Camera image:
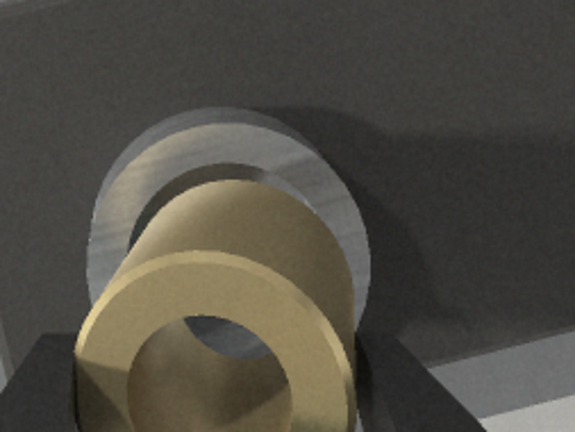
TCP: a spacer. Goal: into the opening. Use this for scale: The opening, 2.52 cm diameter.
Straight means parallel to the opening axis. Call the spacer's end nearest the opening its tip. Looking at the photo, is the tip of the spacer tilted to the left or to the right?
To the right.
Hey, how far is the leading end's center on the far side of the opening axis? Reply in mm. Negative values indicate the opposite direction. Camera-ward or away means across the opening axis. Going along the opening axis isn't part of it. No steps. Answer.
-1
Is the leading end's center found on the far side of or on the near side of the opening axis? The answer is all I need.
near side
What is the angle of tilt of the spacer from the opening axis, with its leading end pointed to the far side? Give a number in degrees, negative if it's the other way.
3
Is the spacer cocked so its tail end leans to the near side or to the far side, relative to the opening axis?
near side
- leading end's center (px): [239, 293]
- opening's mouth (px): [228, 265]
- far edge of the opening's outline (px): [255, 366]
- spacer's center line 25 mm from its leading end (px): [209, 397]
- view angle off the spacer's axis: 21°
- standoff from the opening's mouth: 13 mm
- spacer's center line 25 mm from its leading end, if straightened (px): [269, 400]
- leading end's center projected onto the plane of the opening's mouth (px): [229, 254]
